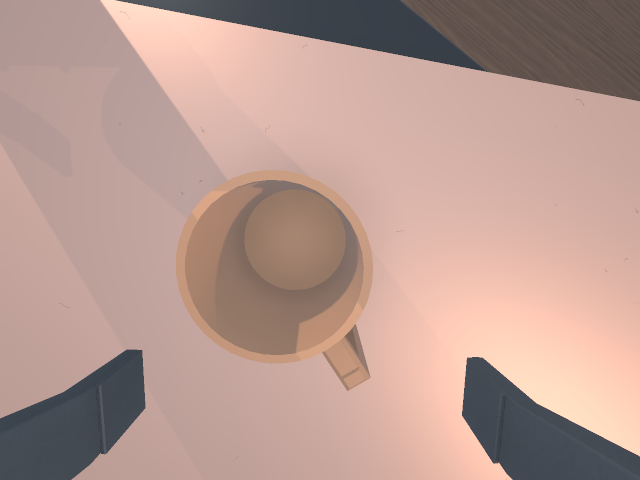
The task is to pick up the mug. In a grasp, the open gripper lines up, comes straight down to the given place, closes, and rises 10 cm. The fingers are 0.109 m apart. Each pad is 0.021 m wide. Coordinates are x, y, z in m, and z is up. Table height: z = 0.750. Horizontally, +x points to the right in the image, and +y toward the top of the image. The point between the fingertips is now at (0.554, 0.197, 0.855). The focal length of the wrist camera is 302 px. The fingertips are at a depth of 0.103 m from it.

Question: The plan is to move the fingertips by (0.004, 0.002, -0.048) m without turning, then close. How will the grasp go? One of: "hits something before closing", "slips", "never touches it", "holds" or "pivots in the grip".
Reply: holds

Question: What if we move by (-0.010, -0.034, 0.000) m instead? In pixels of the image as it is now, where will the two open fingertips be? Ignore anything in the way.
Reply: (122, 467) and (428, 475)
